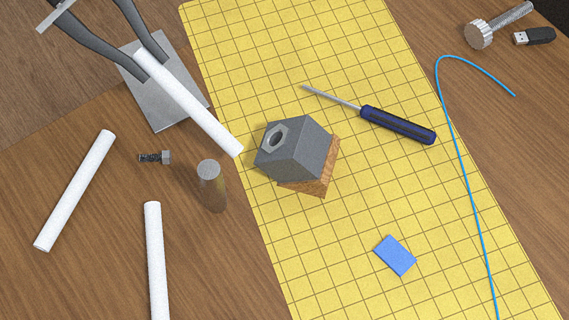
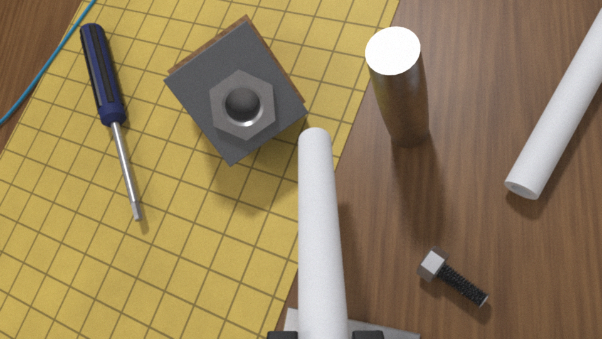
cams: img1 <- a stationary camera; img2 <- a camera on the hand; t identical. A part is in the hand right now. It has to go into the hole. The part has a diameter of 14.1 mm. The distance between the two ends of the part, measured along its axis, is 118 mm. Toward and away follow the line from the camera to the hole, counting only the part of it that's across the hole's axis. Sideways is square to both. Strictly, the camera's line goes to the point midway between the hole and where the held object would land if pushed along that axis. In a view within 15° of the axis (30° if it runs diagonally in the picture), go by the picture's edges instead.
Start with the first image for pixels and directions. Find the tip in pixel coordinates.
(238,152)

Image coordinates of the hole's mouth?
(274,138)

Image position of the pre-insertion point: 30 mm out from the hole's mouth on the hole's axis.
(251,118)

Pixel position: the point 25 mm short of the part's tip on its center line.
(217,132)

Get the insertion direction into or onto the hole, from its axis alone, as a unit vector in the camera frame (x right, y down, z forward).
[0.63, 0.50, 0.59]

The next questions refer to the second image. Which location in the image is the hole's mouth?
(242,105)

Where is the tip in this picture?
(314,141)

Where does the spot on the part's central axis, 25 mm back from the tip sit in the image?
(316,179)

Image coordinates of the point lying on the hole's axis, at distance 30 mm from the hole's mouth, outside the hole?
(243,119)

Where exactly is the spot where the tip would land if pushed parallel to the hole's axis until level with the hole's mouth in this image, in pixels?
(311,135)

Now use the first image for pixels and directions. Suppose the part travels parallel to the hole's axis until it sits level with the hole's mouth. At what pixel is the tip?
(245,158)

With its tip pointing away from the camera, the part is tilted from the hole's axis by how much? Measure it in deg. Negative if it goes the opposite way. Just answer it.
-22

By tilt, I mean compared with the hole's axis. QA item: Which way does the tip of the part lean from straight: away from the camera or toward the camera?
The tip leans 22° toward the camera.

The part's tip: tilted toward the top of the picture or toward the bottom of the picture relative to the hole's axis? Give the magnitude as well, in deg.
7° down

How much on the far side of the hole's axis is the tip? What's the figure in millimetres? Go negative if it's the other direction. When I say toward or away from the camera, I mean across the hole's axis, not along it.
15.6

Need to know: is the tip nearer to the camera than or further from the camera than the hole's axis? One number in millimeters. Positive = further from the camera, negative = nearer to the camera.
15.6
